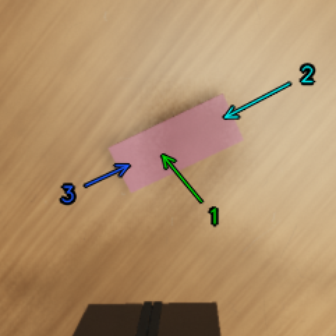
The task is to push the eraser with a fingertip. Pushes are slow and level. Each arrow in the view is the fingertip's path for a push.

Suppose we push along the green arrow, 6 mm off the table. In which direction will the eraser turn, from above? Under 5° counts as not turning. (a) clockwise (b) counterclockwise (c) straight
a
